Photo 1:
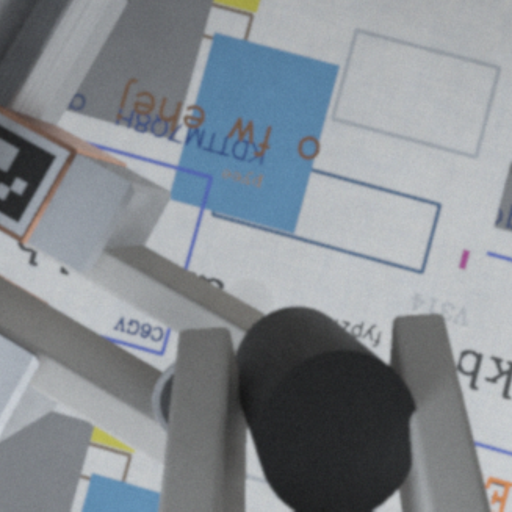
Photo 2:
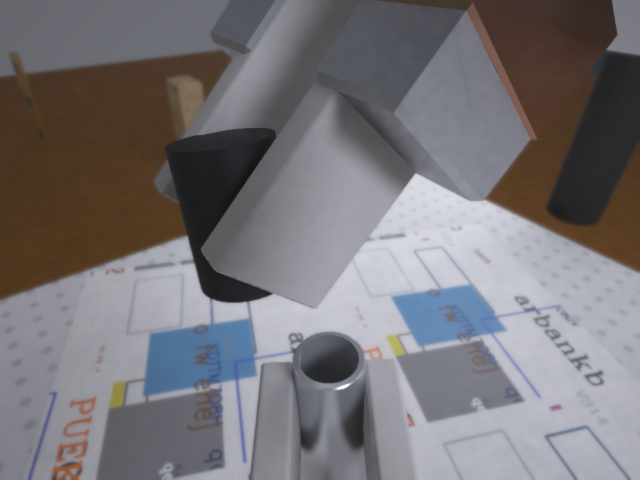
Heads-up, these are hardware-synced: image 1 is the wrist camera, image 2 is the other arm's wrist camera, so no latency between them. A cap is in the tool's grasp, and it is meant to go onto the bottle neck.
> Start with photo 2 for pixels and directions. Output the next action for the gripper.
Swing the cap's tail end 2° right and 12° towards the camera, pivoting on its leading end. Shift the cap 0.0119 m right and 0.0114 m towards the camera. Then push it straight on.
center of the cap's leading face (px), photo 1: (294, 367)
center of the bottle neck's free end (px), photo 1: (193, 401)
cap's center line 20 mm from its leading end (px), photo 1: (330, 421)
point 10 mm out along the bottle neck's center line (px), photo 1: (181, 423)
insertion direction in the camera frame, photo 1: [0.00, 0.09, 1.00]
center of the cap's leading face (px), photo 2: (248, 278)
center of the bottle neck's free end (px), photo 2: (328, 357)
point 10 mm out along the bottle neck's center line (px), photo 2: (327, 315)
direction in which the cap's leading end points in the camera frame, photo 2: [0.11, 0.90, 0.42]
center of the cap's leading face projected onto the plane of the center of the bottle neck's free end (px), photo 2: (256, 318)
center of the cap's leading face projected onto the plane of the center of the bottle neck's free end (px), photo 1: (295, 351)
